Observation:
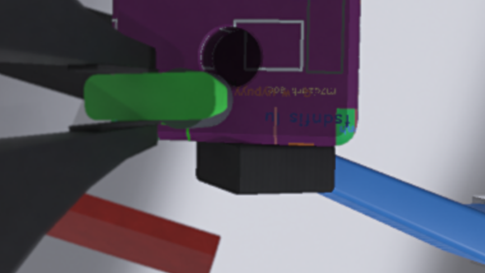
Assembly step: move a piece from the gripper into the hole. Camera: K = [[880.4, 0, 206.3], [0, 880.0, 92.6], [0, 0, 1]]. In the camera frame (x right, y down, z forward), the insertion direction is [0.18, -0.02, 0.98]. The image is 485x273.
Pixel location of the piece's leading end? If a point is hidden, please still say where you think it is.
(206, 99)
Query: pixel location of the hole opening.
(230, 57)
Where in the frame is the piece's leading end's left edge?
(181, 99)
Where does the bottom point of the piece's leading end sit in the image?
(206, 125)
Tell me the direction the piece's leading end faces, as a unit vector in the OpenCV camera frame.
[0.24, 0.02, 0.97]
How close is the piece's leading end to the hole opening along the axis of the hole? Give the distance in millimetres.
Unclear from nearly end-on: about 0 to 17 mm. A look from the side would help.
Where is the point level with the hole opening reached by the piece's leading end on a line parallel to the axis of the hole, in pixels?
(209, 99)
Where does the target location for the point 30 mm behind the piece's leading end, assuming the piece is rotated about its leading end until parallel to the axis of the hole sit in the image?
(173, 104)
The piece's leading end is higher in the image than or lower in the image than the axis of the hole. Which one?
Lower
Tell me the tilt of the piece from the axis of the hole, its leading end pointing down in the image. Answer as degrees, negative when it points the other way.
2
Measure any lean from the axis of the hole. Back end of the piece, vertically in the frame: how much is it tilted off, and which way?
2°, up
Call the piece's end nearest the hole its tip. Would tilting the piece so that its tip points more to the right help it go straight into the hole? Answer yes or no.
no
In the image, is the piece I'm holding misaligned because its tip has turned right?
Yes
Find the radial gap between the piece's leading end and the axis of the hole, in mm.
9.3 mm
